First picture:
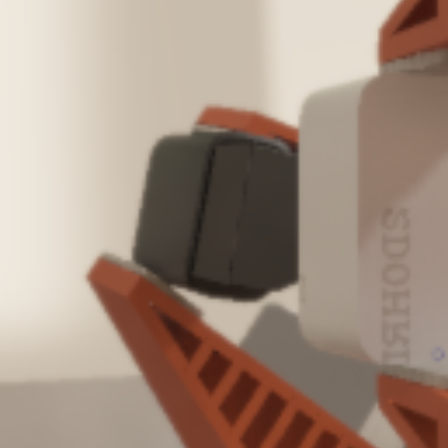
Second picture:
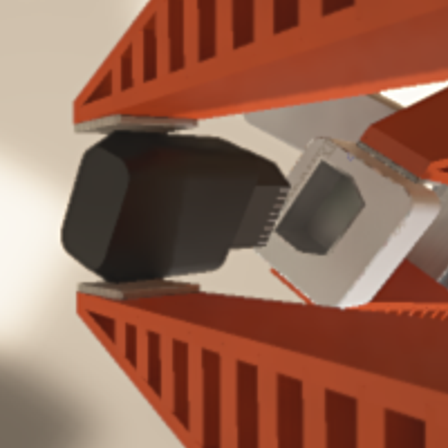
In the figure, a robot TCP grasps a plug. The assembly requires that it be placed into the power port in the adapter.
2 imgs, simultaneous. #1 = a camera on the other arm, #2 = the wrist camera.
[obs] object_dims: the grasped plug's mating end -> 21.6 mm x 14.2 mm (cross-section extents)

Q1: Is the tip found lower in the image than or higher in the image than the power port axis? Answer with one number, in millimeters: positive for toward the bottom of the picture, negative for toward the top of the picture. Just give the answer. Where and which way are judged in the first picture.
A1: -1

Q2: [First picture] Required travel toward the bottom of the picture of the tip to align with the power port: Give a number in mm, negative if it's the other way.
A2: 1

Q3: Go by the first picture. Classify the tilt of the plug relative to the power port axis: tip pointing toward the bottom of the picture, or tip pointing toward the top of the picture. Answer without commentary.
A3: Down

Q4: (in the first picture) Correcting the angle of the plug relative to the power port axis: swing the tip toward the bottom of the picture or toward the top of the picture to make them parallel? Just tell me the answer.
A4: Up

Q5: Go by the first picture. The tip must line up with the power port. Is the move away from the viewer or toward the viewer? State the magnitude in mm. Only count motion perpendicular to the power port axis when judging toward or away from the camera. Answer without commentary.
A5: Away, 5 mm

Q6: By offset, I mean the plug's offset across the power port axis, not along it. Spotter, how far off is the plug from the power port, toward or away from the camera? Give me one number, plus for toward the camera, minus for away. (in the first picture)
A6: +5 mm

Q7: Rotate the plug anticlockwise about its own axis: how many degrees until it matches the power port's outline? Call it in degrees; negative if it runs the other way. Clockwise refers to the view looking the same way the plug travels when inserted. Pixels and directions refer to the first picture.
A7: -10
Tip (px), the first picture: [282, 222]
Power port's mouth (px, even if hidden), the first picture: [381, 229]
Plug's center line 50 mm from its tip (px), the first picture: [174, 209]
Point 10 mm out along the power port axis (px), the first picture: [346, 228]
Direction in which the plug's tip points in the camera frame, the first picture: [0.48, 0.05, -0.87]
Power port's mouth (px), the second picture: [319, 212]
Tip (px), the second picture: [253, 203]
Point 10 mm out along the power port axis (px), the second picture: [298, 212]
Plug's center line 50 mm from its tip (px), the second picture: [96, 208]
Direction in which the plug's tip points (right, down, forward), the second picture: [0.78, -0.04, 0.63]
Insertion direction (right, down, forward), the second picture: [0.76, 0.00, 0.65]
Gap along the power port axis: 22 mm
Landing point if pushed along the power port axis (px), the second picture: [303, 205]
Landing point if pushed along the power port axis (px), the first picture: [352, 222]
